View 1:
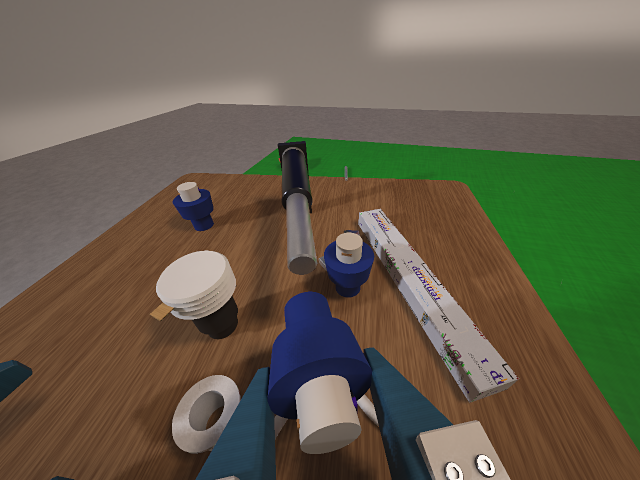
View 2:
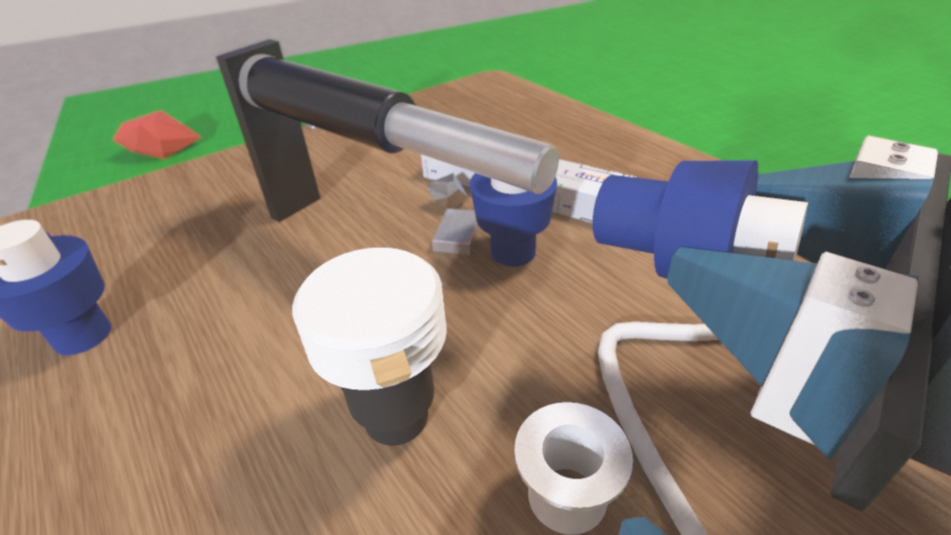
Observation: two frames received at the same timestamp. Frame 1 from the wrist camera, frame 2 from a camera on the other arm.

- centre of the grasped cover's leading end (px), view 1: (306, 307)
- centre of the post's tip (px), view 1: (302, 265)
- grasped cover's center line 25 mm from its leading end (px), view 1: (315, 354)
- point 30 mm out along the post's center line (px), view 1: (306, 314)
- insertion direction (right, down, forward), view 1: [-0.13, -0.61, 0.78]
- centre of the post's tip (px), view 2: (547, 170)
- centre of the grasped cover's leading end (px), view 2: (605, 209)
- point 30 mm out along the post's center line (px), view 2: (633, 197)
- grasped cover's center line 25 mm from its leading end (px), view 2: (688, 222)
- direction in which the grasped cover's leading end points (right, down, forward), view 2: [-0.83, -0.20, 0.52]
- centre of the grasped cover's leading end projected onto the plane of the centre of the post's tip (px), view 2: (546, 189)
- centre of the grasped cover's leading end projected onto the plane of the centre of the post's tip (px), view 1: (303, 274)

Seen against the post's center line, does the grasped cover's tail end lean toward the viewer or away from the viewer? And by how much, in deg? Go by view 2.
0 degrees

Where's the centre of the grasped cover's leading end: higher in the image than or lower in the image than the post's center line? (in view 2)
lower

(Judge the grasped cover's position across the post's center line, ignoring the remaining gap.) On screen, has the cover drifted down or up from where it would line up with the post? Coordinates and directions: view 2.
Down

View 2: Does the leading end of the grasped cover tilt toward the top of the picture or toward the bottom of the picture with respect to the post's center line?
down

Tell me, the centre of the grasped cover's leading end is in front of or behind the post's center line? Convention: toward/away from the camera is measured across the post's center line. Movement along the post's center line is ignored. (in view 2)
behind

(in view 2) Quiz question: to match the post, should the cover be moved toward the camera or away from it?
Toward it
